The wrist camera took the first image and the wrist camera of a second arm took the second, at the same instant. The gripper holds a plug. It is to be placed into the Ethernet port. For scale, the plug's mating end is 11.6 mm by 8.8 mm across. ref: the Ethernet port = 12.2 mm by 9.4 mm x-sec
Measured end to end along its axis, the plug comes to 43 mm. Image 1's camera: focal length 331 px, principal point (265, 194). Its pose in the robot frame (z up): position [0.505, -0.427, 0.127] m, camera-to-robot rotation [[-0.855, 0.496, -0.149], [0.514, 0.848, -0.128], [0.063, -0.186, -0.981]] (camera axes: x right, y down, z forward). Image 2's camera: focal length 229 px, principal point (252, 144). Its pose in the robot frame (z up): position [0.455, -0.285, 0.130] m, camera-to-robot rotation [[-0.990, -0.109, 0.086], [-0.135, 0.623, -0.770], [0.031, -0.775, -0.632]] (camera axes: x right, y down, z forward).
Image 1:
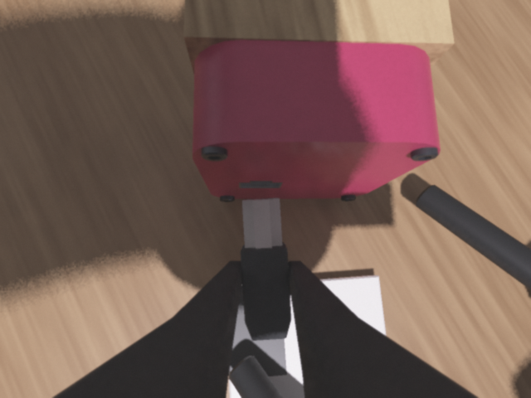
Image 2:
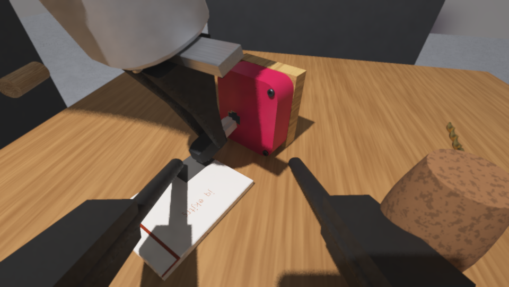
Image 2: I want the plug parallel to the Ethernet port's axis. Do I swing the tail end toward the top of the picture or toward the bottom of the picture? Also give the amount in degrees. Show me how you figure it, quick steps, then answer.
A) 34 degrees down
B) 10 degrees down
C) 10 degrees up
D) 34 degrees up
Tip at (231, 121)
30 mm back along its center line: (207, 145)
If it were straight, that would be at (204, 138)
The difference has a component of 7.0 px toward the bottom of the picture
At about 1.33 px/mm, that's 7.0 / 1.33 = 5.3 mm
Its tail end leans asin(5.3 / 30) = 10° that way, so its tip points toward the top of the picture
Answer: C
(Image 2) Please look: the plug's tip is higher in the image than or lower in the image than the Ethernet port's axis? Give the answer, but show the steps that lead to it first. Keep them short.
Tip at (231, 121), Ethernet port at (234, 118)
Gap along the axis ≈ 4.0 mm
Pushed straight in, it lands at (234, 119)
Its miss has a component of 1.6 px toward the bottom of the picture
Scale that way ≈ 1.2 px/mm
Offset = 1.6 / 1.2 = 1.3 mm
Answer: lower
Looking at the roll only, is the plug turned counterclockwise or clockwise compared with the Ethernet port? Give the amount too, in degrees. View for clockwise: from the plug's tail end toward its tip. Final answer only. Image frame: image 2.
counterclockwise, 4 degrees
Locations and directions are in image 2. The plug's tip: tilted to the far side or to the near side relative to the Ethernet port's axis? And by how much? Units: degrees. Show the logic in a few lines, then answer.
If it were straight, the plug would be seen about 52° from end-on
It's seen about 58° from end-on
Its tail end leans 58 - 52 = 6° to the far side, so its tip points to the near side
Answer: near side, 6 degrees
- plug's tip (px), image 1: (260, 198)
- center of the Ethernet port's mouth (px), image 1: (260, 185)
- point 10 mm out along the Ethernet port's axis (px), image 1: (260, 216)
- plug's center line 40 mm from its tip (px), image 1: (268, 323)
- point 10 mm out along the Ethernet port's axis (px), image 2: (225, 123)
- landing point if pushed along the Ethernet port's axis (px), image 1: (260, 186)
